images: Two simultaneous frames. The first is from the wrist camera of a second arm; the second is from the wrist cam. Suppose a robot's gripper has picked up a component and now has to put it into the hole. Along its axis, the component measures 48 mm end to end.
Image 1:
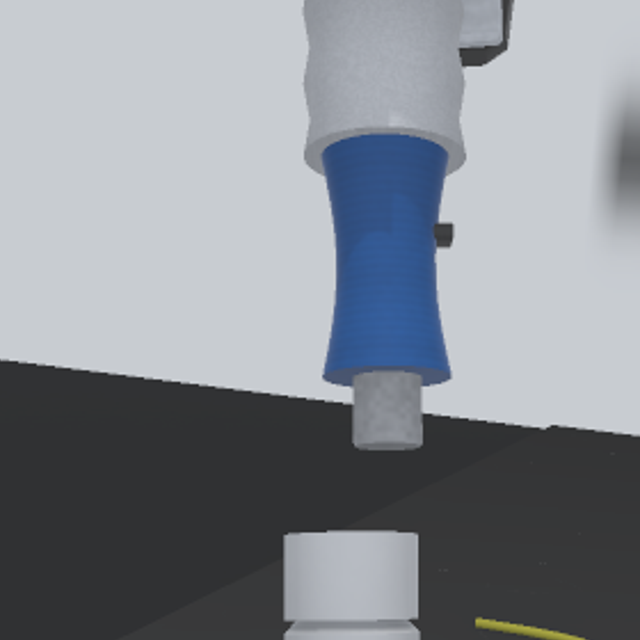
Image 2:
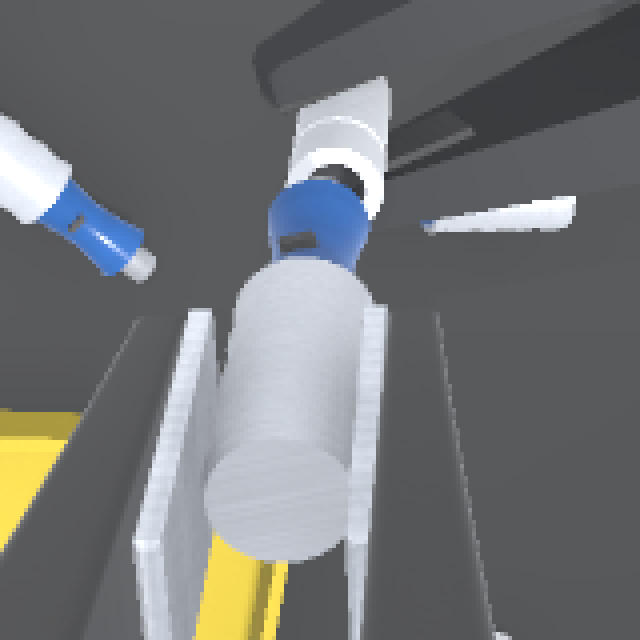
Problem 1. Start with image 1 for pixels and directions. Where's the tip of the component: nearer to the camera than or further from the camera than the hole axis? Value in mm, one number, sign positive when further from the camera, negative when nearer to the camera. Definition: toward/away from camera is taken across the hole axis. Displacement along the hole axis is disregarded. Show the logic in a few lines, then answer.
Image 1: tip at (388, 446), hole at (351, 534)
Image 2: tip at (321, 198), hole at (334, 191)
Let g be the gap along the axis, d the offset away from image 1's camera, and s the offset to the right in image 1
s ≈ 2.8 mm
In image 1 it looks 6.7 mm out along the axis: 1.0 g - 0.05 d = 6.7
In image 2 it looks -1.2 mm across the axis (right is positive): -0.94 d - 0.33 s = -1.2
Solving: g = 6.7 mm, d = 0.3 mm
=> +0.3

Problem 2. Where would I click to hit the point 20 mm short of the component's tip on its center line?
(385, 189)

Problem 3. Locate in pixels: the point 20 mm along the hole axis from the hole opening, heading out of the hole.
(349, 273)

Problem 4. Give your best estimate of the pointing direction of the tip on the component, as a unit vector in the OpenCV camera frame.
[0.01, 1.00, -0.08]

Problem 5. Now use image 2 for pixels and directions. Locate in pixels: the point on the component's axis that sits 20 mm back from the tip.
(307, 304)

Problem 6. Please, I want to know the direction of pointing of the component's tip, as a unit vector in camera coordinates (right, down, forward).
[-0.03, -0.41, 0.91]

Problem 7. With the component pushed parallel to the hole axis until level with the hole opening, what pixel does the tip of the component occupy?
(325, 167)

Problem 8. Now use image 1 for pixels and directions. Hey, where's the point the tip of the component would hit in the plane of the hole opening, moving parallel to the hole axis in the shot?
(388, 534)

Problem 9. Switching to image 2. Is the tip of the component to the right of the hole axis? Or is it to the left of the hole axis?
left

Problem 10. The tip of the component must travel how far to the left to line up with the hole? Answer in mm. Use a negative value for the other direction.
-1.2
